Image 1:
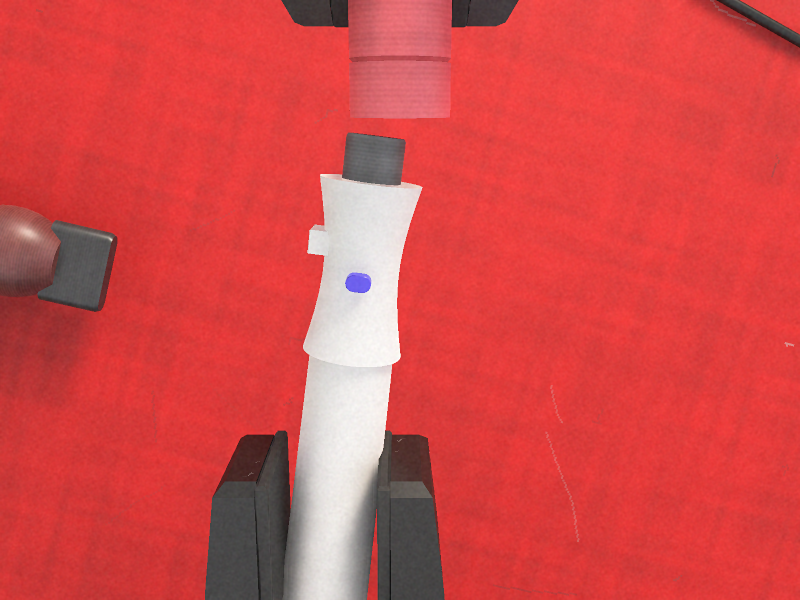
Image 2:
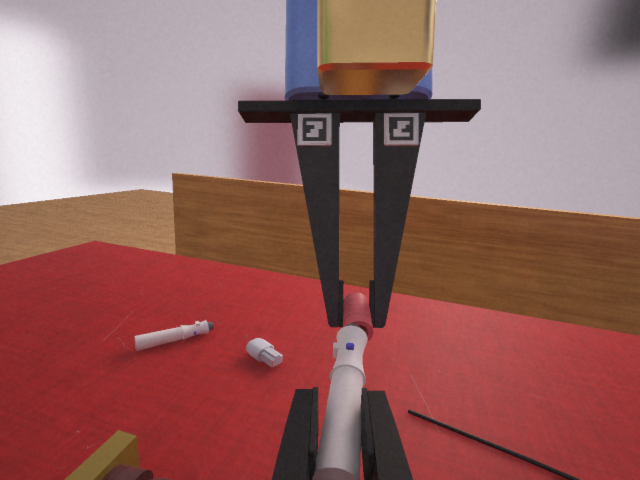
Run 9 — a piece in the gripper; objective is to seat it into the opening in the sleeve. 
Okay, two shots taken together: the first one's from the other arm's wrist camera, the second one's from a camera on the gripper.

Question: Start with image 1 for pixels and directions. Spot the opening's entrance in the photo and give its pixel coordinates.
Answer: (400, 117)
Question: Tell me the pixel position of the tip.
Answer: (376, 135)
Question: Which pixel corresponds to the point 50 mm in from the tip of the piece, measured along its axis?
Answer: (335, 490)
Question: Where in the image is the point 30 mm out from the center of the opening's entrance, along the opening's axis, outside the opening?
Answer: (400, 335)
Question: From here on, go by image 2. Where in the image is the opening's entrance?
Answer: (358, 332)
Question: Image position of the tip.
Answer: (352, 330)
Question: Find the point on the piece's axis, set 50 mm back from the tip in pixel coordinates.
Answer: (341, 428)
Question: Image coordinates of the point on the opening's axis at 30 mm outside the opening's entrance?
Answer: (364, 385)
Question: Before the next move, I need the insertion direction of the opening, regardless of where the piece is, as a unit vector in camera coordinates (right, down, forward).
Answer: [0.03, -0.41, 0.91]
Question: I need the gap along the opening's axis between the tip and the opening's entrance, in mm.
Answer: 2.2 mm
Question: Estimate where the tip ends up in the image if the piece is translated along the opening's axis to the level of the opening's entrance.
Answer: (352, 327)
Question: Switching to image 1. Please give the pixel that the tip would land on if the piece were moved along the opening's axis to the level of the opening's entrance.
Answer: (376, 117)
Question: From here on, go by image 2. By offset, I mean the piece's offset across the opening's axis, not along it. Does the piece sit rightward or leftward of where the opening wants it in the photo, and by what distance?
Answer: Leftward, 2.6 mm
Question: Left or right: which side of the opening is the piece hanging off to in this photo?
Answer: left
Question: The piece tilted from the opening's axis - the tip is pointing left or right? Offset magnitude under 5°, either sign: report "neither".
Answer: right
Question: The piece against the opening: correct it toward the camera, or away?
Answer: away
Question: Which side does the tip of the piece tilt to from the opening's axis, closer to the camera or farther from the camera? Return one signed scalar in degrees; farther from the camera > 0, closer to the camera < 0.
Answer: 2
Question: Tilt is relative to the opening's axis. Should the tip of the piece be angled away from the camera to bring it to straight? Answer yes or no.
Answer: no
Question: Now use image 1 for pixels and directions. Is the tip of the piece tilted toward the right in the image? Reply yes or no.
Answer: yes
